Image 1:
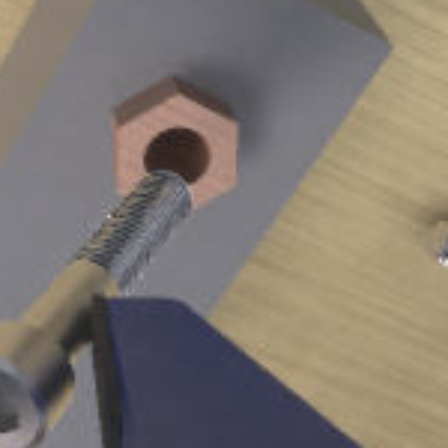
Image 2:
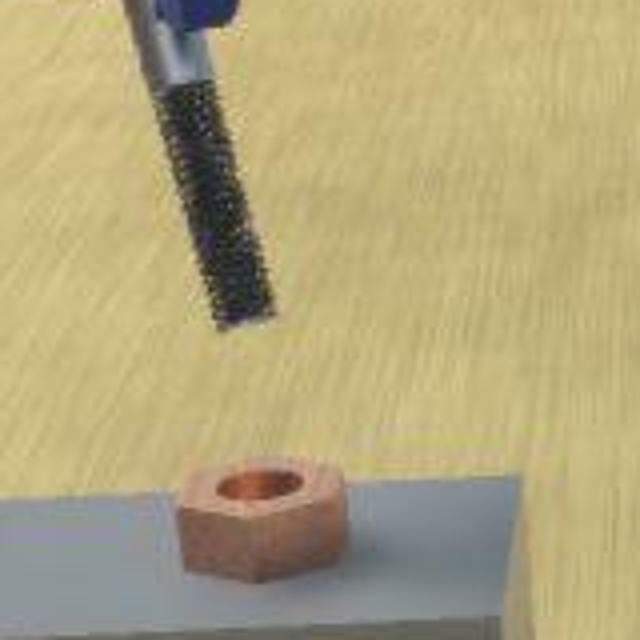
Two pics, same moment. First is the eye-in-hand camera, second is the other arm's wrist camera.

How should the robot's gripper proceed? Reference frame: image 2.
Swing the held screw's rear end 9 deg to the right and 25 deg nearer to the camera, pivoting on its tip. Move the held screw 0.7 mm to the left and 3.0 mm nearer to the camera. Then guide it straight in.
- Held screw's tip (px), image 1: (166, 195)
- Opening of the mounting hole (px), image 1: (177, 158)
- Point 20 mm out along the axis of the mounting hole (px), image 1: (201, 245)
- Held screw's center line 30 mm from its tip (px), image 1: (42, 346)
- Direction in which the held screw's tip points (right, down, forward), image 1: [0.42, -0.46, 0.78]
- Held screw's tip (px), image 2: (250, 329)
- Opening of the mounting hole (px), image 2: (260, 485)
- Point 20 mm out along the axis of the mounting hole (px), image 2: (231, 246)
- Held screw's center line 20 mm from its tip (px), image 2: (183, 89)
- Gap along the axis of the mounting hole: 12.2 mm
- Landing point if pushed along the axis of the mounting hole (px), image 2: (266, 471)
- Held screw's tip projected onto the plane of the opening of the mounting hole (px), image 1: (153, 145)

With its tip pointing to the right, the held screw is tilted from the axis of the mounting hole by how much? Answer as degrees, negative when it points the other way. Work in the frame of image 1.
+26

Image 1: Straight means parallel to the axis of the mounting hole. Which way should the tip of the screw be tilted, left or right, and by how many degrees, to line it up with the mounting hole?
Left, 26 degrees
